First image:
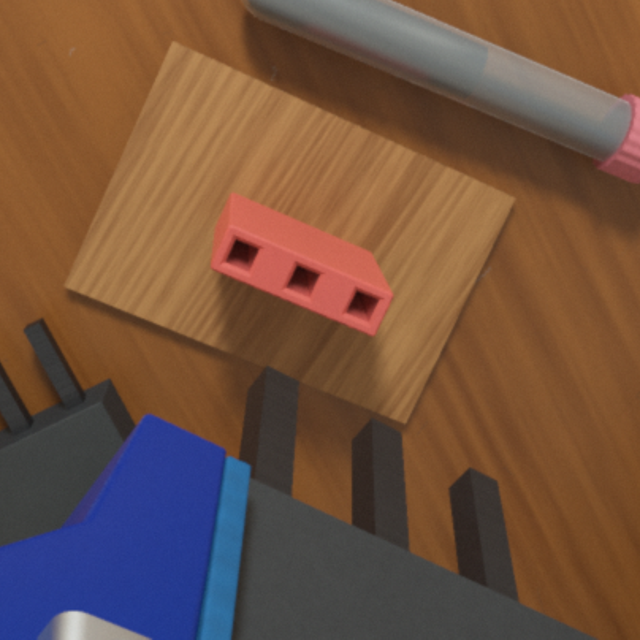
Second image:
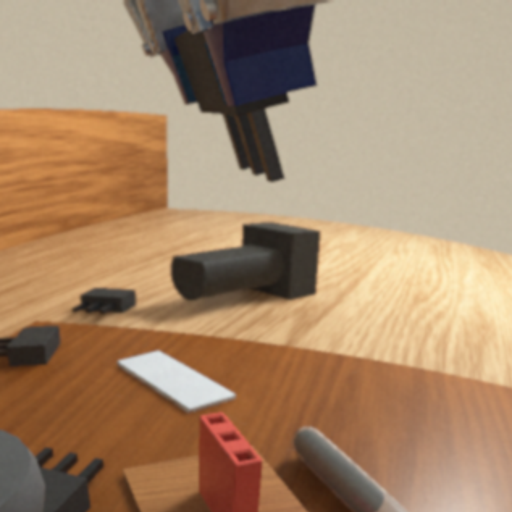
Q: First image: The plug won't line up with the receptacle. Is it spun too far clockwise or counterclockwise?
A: It's spun 7° too far clockwise.
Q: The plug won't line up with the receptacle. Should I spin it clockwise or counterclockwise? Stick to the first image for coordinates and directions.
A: Spin it 7° counterclockwise.
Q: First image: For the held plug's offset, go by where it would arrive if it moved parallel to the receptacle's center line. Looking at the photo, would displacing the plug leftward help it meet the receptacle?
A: Yes
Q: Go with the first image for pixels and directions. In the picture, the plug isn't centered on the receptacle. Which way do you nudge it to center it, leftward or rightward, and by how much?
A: Leftward, 4 mm
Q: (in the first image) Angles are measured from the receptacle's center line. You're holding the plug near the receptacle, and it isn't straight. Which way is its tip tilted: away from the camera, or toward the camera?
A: toward
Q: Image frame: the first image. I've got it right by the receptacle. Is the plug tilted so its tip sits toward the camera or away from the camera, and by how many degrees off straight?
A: Tip toward the camera, 17°
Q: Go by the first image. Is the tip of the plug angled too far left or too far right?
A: Too far right
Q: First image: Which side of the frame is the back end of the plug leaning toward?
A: Left
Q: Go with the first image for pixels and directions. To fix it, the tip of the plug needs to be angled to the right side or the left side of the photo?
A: It needs to be angled to the left side.
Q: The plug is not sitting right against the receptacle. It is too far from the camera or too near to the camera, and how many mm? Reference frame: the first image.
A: Too near to the camera, by 6 mm.
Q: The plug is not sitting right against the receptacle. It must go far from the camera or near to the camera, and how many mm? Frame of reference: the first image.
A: Far from the camera, by 6 mm.
